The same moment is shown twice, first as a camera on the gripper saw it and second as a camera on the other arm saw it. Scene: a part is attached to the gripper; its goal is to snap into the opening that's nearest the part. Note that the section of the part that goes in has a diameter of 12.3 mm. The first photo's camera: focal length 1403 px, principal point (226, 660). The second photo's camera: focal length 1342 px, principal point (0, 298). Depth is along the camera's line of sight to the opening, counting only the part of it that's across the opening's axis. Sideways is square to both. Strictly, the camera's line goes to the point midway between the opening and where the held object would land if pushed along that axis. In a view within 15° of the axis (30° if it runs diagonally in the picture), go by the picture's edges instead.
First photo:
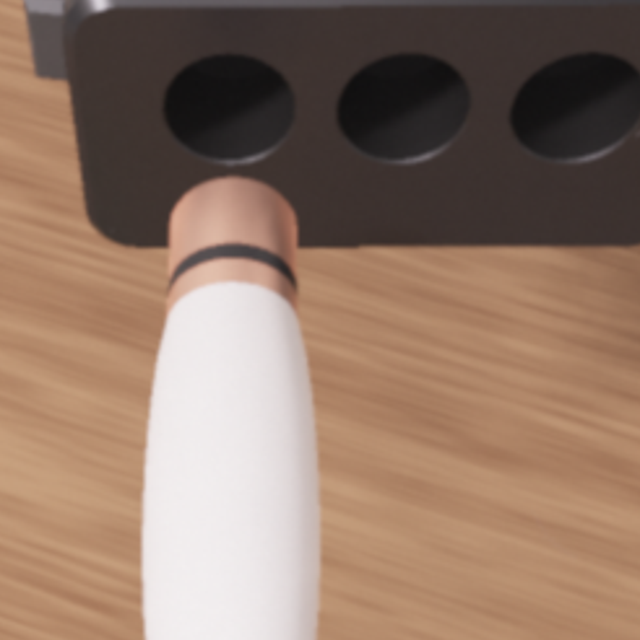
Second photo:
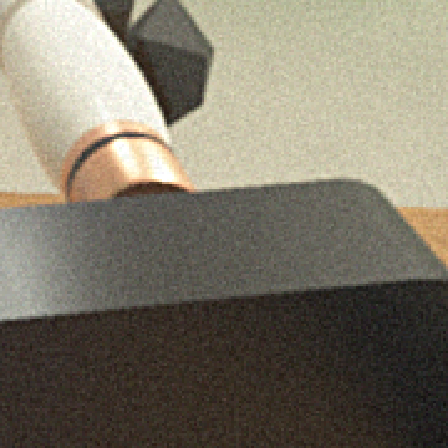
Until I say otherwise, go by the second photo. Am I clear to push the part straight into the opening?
Yes. It's lined up and straight, so guide it straight in.
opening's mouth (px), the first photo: (229, 111)
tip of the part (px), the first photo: (233, 223)
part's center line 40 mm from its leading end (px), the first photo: (231, 570)
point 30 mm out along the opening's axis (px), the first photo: (226, 334)
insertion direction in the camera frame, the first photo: [0.01, -0.88, 0.47]
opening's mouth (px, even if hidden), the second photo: (198, 320)
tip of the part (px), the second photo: (148, 233)
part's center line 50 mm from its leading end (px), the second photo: (53, 49)
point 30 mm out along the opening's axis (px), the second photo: (121, 171)
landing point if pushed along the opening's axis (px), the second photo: (192, 320)
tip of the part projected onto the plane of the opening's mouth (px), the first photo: (234, 110)
